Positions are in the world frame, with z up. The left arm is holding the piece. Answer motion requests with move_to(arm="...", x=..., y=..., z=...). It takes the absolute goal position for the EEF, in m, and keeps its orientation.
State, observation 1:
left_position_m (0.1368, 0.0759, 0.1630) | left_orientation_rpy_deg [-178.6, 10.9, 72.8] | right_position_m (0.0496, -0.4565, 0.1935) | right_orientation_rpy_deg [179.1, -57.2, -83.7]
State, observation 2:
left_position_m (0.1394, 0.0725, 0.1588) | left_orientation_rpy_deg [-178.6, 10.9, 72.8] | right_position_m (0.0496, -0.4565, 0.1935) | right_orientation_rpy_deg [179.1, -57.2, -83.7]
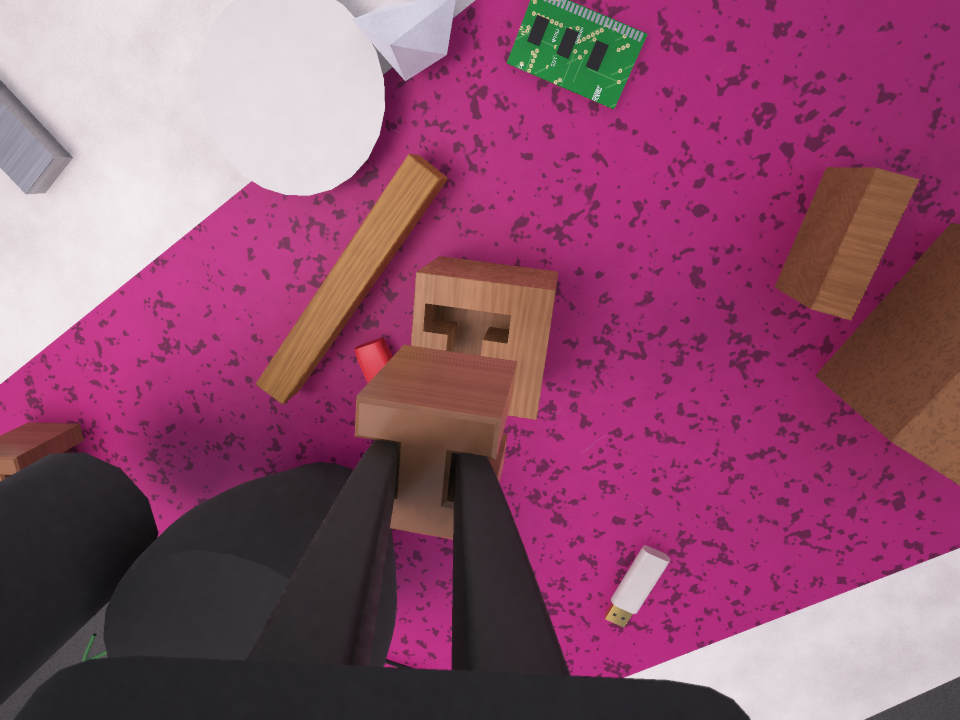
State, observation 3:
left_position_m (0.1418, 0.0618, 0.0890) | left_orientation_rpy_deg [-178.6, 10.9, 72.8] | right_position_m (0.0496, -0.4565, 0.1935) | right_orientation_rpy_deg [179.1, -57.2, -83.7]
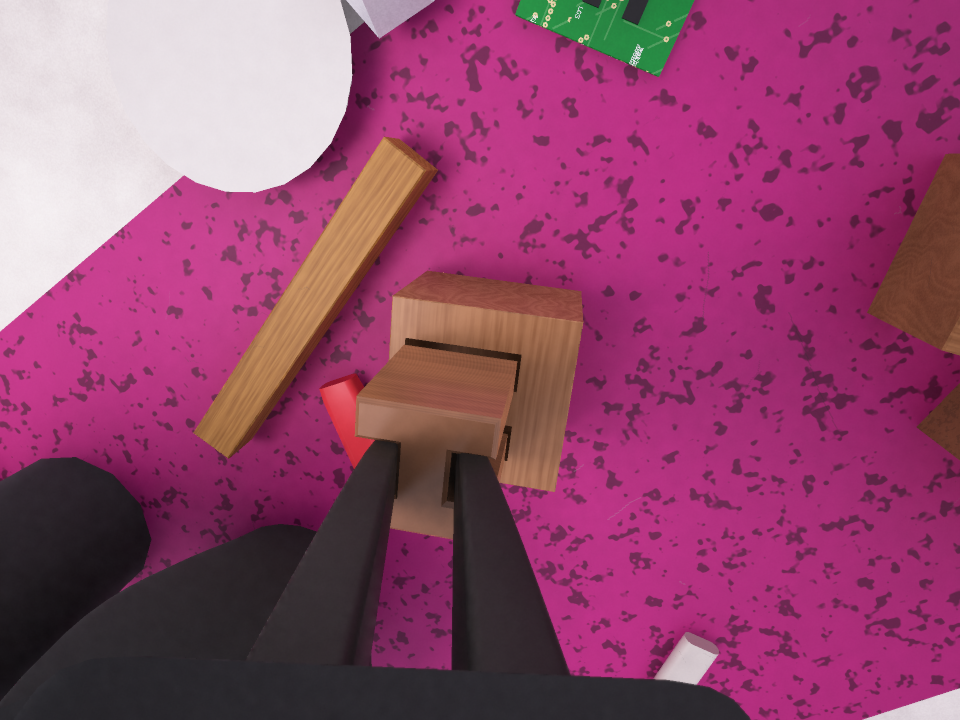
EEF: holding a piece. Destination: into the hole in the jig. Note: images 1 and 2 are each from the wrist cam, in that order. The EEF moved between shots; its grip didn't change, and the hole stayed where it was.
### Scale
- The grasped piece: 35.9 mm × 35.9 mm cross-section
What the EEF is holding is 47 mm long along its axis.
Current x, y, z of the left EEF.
(0.1418, 0.0618, 0.0890)
